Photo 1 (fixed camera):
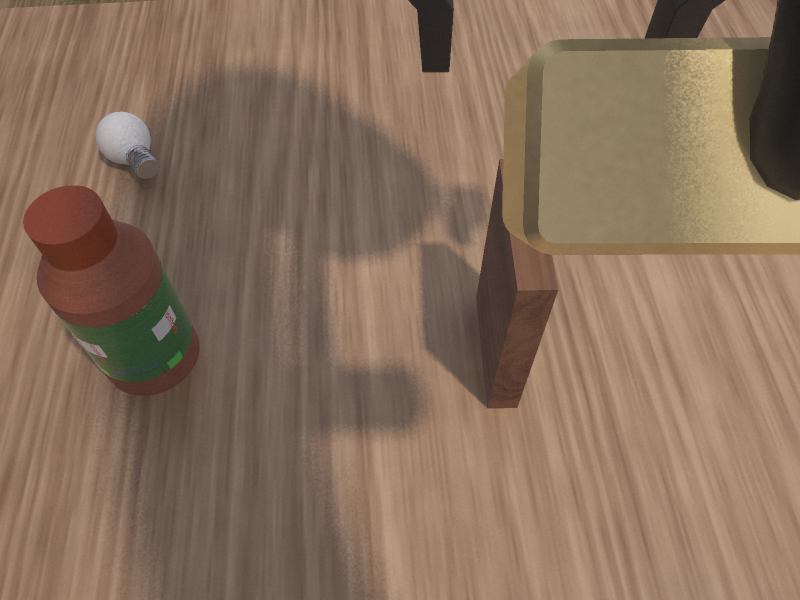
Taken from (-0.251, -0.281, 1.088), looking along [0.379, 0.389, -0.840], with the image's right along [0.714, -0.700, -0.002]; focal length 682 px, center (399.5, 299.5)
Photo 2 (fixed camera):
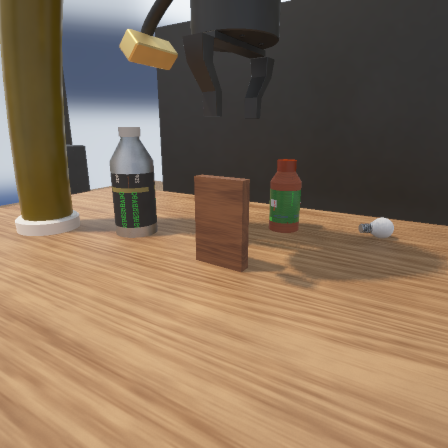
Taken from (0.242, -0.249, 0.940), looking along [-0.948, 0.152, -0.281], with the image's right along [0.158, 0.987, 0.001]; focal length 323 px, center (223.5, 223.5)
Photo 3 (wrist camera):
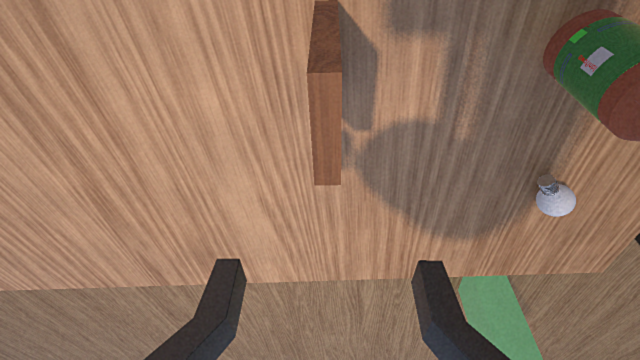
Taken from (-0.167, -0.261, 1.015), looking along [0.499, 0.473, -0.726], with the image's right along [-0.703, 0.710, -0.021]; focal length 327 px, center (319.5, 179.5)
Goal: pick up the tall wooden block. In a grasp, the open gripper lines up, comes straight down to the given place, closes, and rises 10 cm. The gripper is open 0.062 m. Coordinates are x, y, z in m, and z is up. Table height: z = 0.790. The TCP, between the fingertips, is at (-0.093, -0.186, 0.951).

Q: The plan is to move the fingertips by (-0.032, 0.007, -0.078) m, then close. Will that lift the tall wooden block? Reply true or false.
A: false
